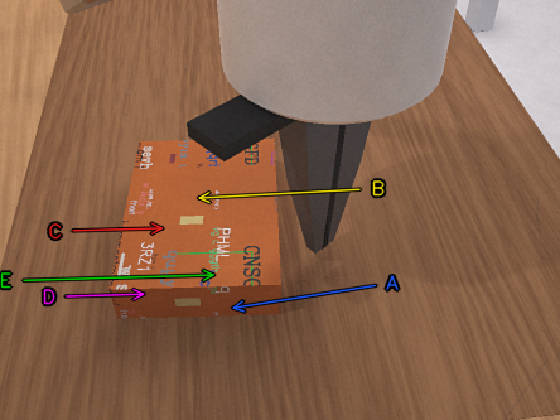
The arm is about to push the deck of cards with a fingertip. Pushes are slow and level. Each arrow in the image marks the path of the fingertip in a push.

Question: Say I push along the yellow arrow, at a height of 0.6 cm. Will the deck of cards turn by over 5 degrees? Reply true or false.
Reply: true
